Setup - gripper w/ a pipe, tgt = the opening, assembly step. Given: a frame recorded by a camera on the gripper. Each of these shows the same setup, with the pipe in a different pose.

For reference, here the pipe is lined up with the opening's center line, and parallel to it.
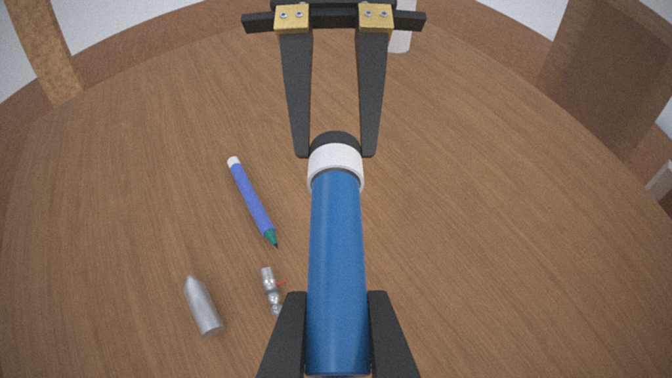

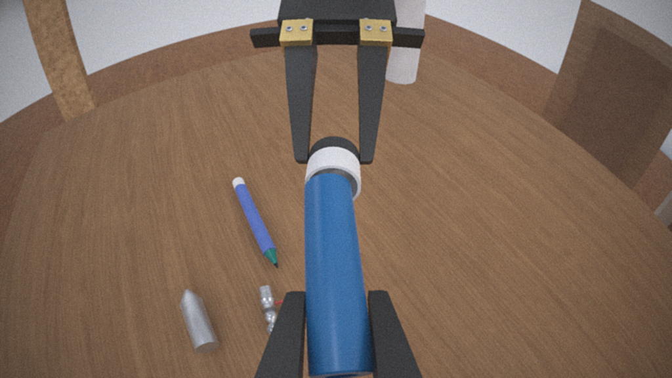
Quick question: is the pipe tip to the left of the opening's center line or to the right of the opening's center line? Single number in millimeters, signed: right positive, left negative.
-2
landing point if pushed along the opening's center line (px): [327, 187]
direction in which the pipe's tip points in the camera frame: [-0.07, -0.74, 0.67]

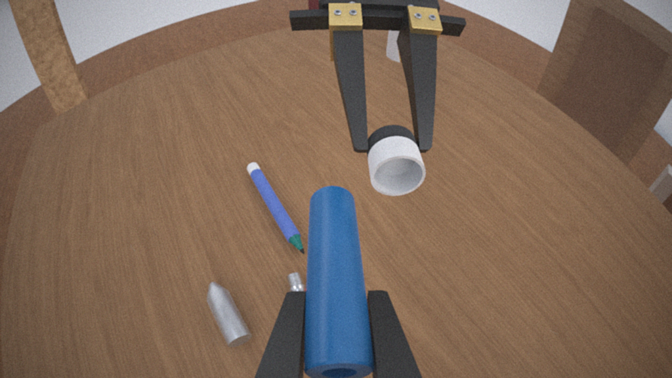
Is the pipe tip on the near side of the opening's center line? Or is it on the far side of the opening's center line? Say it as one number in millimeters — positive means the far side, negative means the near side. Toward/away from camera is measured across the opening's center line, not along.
8
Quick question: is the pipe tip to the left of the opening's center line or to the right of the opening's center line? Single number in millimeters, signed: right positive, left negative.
-31
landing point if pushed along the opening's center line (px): [332, 196]
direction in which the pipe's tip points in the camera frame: [-0.04, -0.61, 0.79]

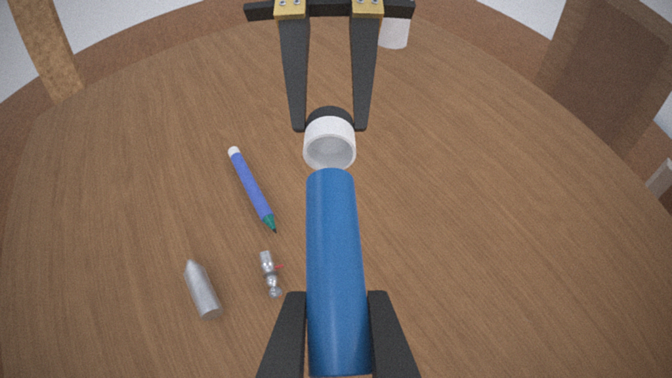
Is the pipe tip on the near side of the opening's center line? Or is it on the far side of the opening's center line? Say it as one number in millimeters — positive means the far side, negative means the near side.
0
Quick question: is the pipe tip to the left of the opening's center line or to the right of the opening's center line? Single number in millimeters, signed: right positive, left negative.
0
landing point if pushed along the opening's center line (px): [330, 154]
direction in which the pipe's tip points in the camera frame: [-0.05, -0.80, 0.60]

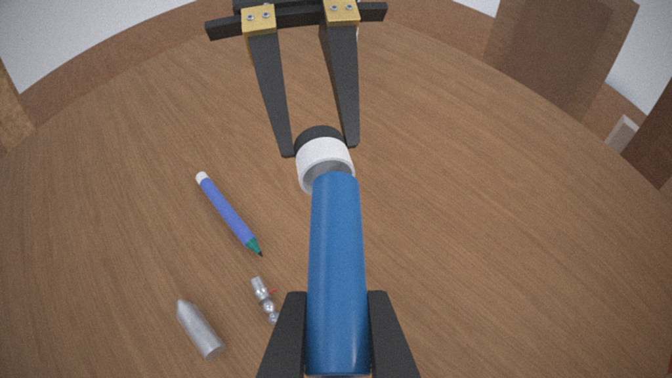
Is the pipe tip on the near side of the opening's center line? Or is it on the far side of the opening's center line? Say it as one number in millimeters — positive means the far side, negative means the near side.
2
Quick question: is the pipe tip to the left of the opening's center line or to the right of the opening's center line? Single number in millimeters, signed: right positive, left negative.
2
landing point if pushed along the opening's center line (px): [333, 180]
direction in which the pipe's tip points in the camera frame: [-0.01, -0.76, 0.65]

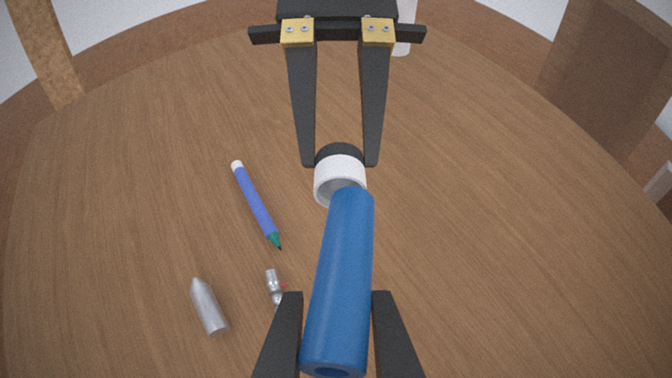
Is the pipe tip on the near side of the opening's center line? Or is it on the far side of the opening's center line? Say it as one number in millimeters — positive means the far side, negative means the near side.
1
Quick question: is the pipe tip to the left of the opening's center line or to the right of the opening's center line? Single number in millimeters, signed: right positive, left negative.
5
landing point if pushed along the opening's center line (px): [351, 195]
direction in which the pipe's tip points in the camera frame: [0.12, -0.61, 0.78]

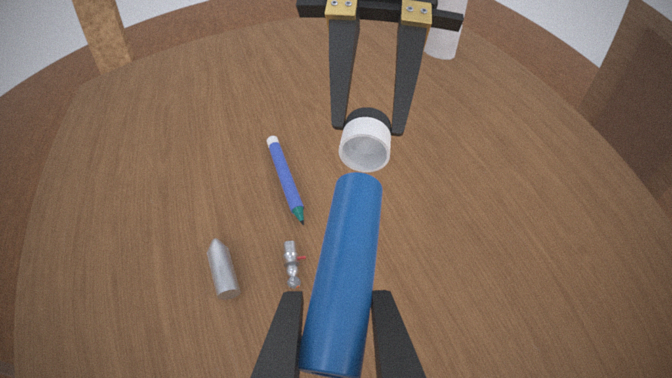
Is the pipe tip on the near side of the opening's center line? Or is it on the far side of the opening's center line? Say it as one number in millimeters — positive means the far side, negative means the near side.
0
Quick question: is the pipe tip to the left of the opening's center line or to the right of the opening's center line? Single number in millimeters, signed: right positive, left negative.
0
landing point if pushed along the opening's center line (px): [364, 154]
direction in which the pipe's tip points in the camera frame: [0.16, -0.75, 0.64]

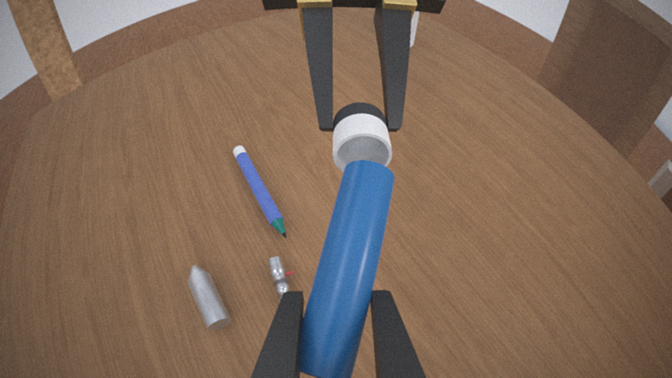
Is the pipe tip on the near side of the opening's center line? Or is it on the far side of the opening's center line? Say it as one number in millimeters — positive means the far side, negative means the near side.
1
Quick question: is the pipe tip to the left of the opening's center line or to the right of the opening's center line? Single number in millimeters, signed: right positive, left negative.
2
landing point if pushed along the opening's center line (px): [367, 158]
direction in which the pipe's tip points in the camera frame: [0.24, -0.87, 0.44]
